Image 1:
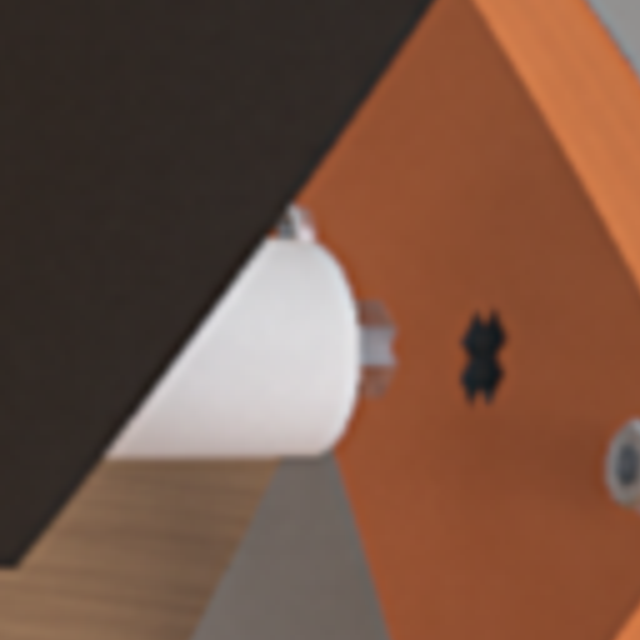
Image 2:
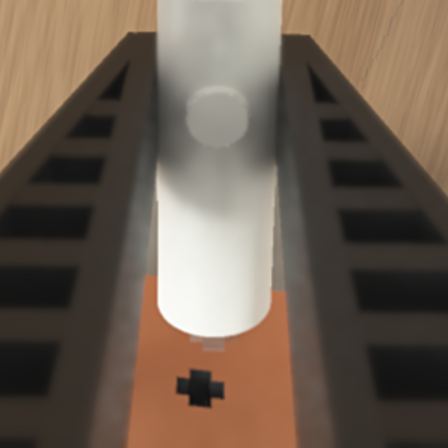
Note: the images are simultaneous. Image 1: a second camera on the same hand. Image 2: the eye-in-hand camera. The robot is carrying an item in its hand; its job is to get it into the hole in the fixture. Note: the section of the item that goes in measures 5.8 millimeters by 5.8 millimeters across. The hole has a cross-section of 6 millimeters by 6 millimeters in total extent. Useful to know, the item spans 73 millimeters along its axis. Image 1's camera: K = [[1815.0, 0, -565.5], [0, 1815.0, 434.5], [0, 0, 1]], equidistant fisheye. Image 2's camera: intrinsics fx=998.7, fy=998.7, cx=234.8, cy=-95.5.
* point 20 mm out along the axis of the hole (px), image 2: [225, 252]
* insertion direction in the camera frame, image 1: [0.99, 0.10, -0.05]
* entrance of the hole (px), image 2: [200, 388]
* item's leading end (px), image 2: [213, 334]

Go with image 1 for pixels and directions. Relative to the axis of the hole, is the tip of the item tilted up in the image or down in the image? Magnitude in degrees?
5 deg up

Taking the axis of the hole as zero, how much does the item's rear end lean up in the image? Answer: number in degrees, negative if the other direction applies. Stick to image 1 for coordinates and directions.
-5

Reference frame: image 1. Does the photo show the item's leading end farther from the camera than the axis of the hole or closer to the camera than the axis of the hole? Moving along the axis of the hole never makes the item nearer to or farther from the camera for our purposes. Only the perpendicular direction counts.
farther

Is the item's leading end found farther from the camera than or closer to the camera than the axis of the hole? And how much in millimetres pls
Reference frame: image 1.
1.0 mm farther
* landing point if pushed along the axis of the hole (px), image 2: [204, 383]
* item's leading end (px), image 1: [374, 348]
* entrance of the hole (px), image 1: [482, 357]
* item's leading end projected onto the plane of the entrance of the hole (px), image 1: [474, 362]
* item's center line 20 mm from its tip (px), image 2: [216, 192]

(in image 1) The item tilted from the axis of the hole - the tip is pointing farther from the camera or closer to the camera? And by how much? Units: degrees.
6 deg farther
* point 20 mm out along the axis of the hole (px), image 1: [196, 321]
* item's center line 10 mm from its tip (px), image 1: [235, 346]
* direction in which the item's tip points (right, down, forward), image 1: [1.00, 0.00, 0.04]
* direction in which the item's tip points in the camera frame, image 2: [-0.02, 0.95, 0.30]
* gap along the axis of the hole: 7.4 mm
